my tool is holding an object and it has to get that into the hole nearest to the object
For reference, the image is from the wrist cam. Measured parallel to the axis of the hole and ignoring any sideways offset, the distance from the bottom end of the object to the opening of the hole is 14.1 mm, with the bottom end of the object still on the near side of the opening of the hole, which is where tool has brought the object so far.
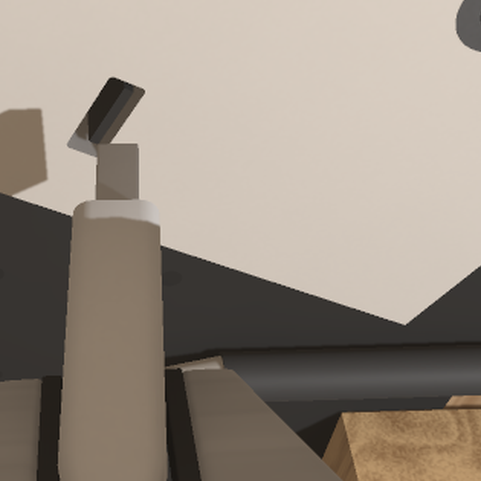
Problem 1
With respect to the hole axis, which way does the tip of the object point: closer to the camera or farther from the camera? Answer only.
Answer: farther
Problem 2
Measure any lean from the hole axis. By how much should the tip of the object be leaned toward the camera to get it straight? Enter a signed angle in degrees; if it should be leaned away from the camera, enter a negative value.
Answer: 1.9°
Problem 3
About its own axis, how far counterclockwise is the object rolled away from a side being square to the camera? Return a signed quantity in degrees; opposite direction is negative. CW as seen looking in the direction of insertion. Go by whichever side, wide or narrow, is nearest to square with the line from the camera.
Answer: +2.1
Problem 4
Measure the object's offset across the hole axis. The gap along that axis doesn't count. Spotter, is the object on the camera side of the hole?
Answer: Yes
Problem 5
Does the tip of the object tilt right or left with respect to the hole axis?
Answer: right
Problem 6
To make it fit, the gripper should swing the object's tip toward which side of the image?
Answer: Left
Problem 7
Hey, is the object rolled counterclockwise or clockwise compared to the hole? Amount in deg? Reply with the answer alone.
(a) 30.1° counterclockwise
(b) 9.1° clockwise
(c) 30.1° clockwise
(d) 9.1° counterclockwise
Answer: a
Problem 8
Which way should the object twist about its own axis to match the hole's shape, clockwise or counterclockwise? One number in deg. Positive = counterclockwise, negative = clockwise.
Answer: -30.1
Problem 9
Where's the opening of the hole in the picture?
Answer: (104, 119)
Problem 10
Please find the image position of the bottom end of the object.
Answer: (119, 182)
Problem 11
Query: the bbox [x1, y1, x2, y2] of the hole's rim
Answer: [65, 75, 147, 158]
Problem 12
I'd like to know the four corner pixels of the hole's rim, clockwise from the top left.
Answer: (110, 75), (147, 90), (99, 158), (65, 146)
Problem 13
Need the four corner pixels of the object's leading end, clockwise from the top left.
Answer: (97, 142), (138, 141), (139, 219), (101, 220)
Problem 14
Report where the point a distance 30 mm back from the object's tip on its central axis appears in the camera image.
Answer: (116, 405)
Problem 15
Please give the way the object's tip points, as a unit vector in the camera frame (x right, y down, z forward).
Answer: [0.02, -0.75, 0.66]
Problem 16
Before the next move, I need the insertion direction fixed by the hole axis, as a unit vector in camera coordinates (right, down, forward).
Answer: [-0.04, -0.77, 0.64]
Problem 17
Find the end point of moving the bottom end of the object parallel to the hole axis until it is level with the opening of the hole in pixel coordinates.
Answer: (113, 102)
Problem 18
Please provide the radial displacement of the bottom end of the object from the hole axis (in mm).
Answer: 2.7 mm
